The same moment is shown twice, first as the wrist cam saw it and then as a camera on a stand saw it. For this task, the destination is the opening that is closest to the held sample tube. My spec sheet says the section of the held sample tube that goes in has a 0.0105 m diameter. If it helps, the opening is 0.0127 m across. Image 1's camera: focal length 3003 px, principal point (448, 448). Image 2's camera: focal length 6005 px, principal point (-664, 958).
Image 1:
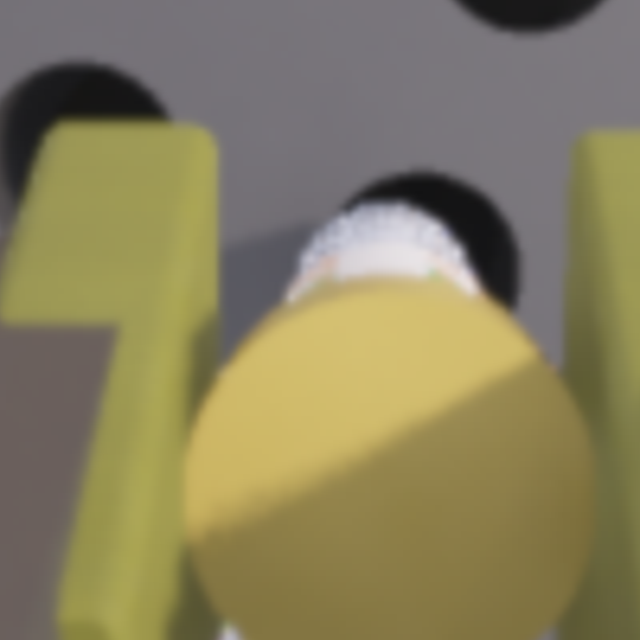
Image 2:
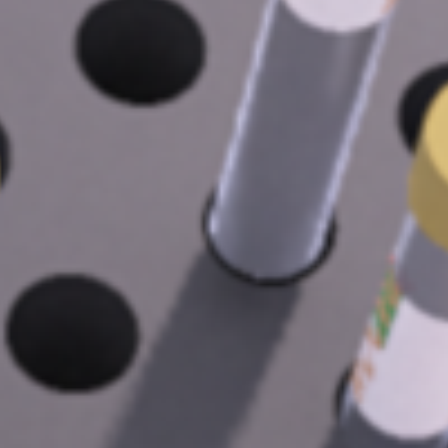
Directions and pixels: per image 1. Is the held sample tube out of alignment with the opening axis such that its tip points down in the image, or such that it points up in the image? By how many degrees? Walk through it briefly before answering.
Tip at (382, 290)
50 mm back along its center line: (385, 366)
If it were straight, that would be at (381, 375)
The difference has a component of 8.7 px up in the image
At about 22.28 px/mm, that's 8.7 / 22.28 = 0.4 mm
Its rear end leans asin(0.4 / 50) = 0° that way
Final answer: 0°

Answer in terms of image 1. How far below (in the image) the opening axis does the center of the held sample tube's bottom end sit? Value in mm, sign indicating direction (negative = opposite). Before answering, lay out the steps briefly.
Tip at (382, 290), opening at (420, 272)
Gap along the axis ≈ 3.1 mm
Pushed straight in, it lands at (382, 287)
Its miss has a component of 14.1 px down in the image
Scale that way ≈ 16.07 px/mm
Offset = 14.1 / 16.07 = 0.9 mm
Final answer: 0.9

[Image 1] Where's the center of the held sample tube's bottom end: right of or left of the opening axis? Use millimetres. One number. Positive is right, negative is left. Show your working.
Tip at (382, 290), opening at (420, 272)
Gap along the axis ≈ 3.1 mm
Pushed straight in, it lands at (382, 287)
Its miss has a component of 37.7 px left
Scale that way ≈ 16.08 px/mm
Offset = 37.7 / 16.08 = 2.3 mm
Final answer: -2.3
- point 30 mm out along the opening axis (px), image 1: (426, 312)
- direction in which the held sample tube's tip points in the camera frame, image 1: [-0.02, -0.12, 0.99]
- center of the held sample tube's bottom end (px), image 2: (265, 233)
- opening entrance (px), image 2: (269, 226)
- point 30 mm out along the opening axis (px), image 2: (316, 67)
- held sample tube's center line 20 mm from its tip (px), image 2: (296, 127)
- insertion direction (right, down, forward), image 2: [0.00, 0.36, 0.93]
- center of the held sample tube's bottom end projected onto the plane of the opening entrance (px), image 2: (261, 248)
